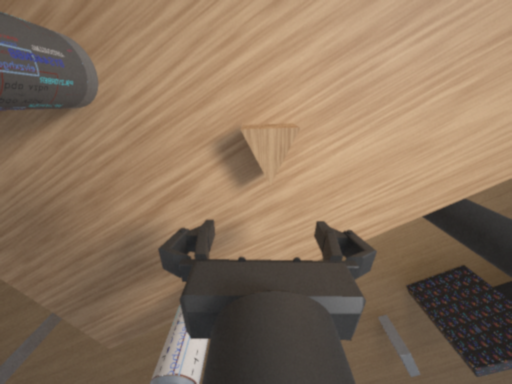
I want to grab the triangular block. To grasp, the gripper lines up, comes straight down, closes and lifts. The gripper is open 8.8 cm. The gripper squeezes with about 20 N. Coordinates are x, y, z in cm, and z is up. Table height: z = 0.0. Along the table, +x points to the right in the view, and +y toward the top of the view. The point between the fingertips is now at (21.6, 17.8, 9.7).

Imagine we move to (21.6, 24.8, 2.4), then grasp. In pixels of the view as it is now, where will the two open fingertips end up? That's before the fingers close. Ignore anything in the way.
(222, 132) and (304, 134)

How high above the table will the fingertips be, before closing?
2.4 cm

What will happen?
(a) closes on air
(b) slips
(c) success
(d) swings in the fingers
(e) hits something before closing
c
